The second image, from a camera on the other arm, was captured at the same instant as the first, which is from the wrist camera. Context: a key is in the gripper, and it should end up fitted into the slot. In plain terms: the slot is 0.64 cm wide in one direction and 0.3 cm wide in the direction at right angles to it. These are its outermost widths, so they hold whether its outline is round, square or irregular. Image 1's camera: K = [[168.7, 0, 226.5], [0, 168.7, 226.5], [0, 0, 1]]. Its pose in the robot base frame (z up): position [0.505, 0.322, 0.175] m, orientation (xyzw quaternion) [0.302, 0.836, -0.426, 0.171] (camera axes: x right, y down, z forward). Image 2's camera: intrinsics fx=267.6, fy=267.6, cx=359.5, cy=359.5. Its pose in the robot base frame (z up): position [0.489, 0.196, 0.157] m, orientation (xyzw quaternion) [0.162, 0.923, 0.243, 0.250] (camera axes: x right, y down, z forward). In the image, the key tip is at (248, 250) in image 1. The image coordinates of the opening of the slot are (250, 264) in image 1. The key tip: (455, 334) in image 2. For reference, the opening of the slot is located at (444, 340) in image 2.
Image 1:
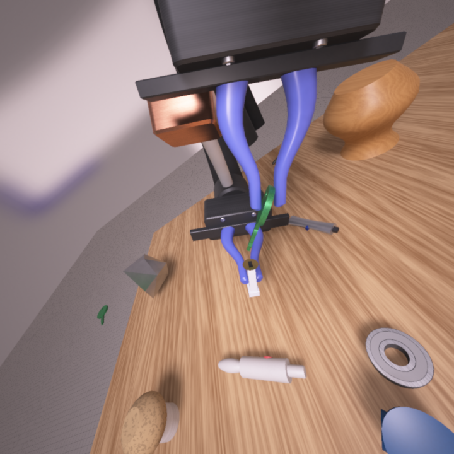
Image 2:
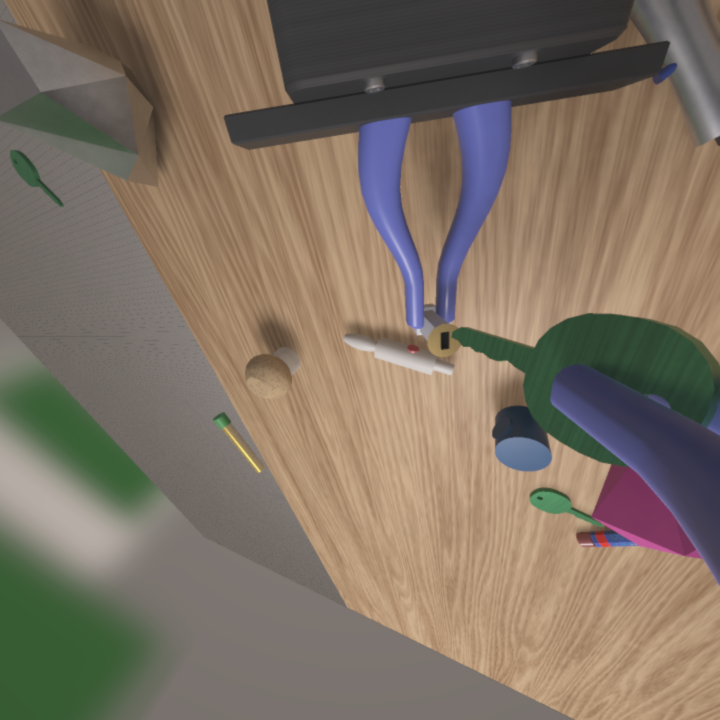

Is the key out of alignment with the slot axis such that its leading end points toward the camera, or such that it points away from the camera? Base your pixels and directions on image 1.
Toward
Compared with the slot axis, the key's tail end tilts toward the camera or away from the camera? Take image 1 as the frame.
Away
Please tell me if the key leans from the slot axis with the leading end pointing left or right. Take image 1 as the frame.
Left
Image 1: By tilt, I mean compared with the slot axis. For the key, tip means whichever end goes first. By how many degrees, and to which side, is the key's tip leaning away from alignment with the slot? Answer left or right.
22 degrees, left
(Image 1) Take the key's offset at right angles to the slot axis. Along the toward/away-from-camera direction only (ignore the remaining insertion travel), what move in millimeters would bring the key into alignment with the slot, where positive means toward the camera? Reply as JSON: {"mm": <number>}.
{"mm": 5}
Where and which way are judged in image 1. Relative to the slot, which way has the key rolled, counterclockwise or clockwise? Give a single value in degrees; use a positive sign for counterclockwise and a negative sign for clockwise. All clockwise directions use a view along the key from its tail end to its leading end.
-16
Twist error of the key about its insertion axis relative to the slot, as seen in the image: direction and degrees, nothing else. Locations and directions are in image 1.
clockwise 16°
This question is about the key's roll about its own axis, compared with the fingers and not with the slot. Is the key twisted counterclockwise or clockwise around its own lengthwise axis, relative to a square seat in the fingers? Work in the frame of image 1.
Clockwise
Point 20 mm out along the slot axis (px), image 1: (248, 243)
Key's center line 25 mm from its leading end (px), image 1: (258, 222)
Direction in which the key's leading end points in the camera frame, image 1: [-0.23, 0.83, 0.51]
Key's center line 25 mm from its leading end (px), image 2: (534, 362)
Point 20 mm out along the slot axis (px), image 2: (467, 364)
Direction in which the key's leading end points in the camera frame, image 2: [-0.39, -0.33, 0.86]
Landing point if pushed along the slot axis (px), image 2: (445, 325)
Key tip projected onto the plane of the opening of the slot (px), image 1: (249, 259)
